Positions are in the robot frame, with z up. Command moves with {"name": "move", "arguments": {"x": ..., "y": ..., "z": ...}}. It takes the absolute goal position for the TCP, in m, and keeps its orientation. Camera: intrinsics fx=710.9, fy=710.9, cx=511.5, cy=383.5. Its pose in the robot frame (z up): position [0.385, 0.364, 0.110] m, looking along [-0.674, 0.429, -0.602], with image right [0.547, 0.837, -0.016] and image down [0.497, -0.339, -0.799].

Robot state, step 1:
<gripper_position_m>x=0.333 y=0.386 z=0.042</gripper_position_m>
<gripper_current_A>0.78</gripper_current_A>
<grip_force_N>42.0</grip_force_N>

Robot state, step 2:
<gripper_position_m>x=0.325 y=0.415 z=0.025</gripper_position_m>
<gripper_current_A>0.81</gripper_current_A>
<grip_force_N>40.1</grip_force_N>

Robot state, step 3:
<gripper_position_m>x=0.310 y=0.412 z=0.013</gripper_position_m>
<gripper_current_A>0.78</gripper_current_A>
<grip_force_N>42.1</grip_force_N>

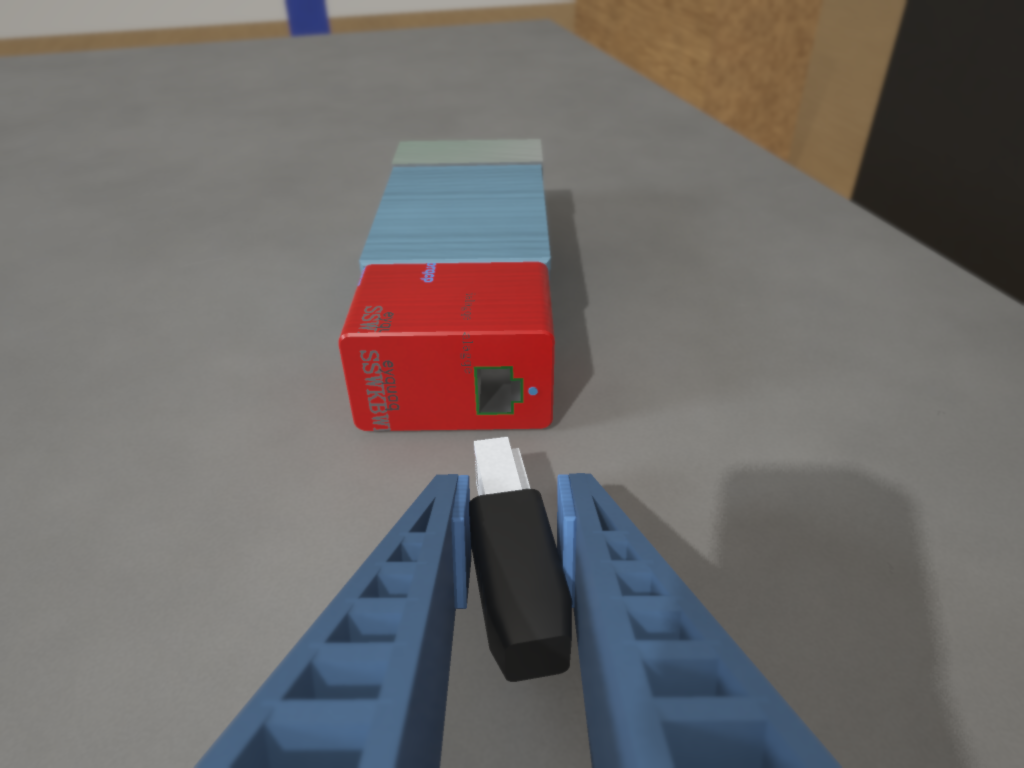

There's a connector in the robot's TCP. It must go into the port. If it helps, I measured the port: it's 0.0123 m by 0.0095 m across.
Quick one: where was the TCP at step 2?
x=0.325 y=0.415 z=0.025

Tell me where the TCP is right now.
x=0.310 y=0.412 z=0.013
